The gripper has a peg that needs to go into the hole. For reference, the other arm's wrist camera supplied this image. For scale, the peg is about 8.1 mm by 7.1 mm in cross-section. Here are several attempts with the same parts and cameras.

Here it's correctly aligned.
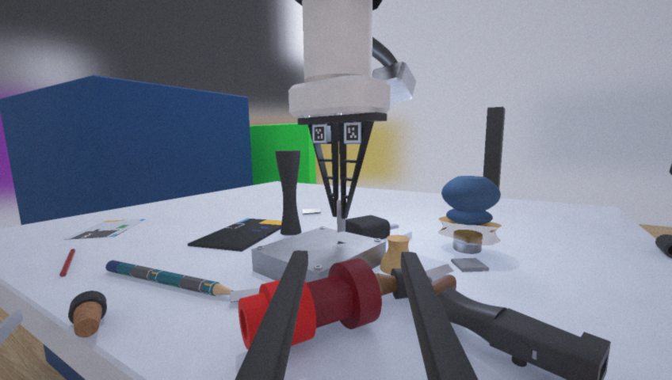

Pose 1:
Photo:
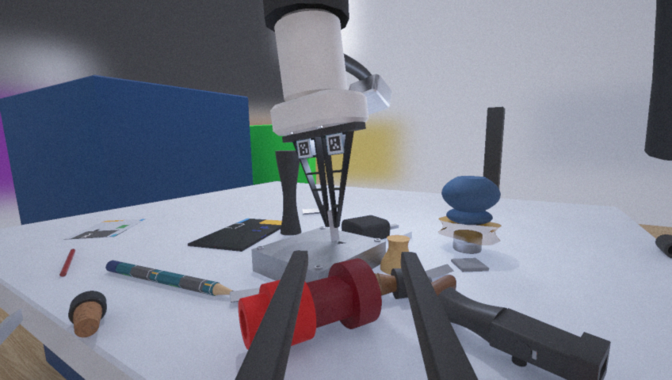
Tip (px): (334, 240)
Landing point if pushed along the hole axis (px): (334, 241)

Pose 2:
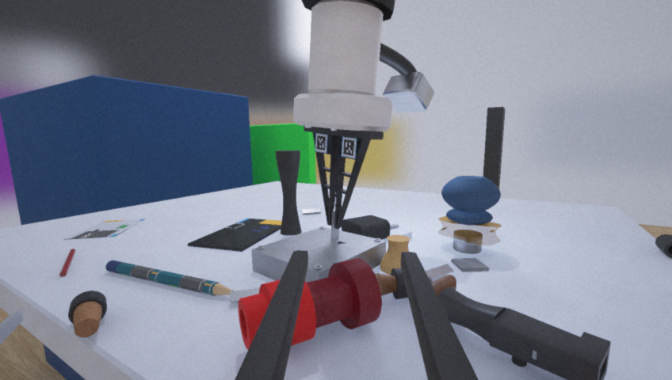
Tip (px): (333, 239)
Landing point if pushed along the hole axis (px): (333, 241)

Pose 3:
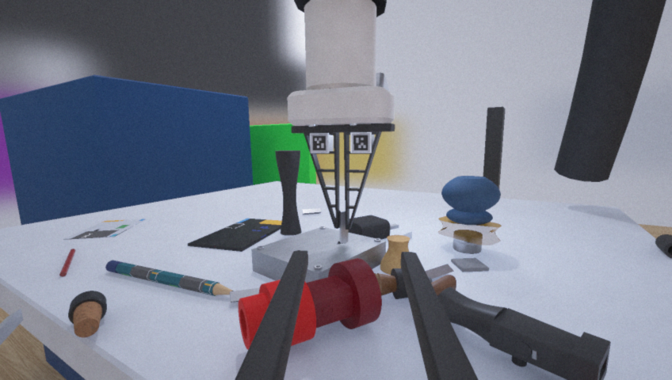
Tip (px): (342, 242)
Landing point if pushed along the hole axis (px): (343, 245)

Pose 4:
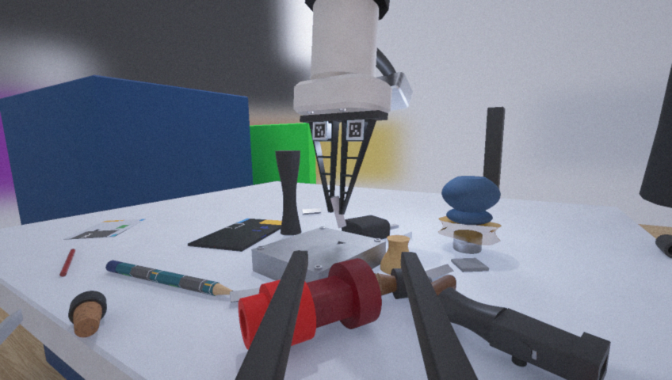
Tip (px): (341, 226)
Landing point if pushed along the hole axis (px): (341, 241)

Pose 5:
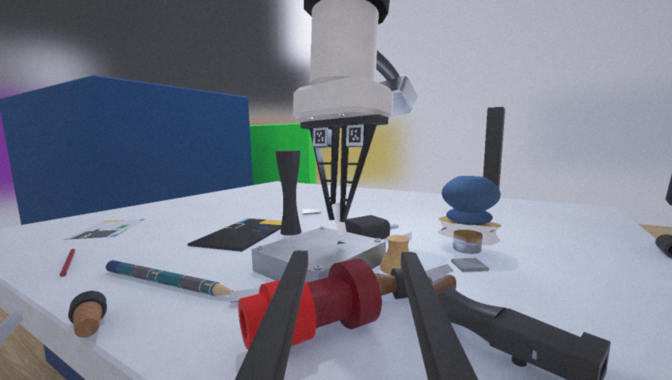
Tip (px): (341, 235)
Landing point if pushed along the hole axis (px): (341, 245)

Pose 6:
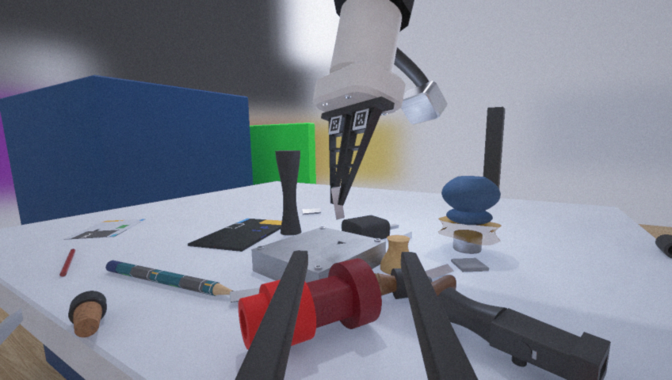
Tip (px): (339, 218)
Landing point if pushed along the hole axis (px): (340, 243)

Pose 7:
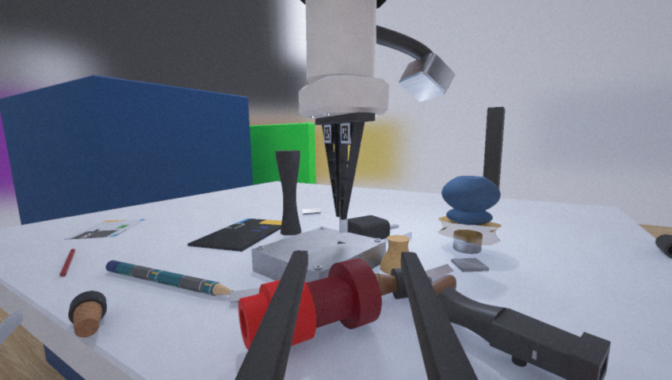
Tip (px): (342, 232)
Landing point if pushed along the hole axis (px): (342, 243)
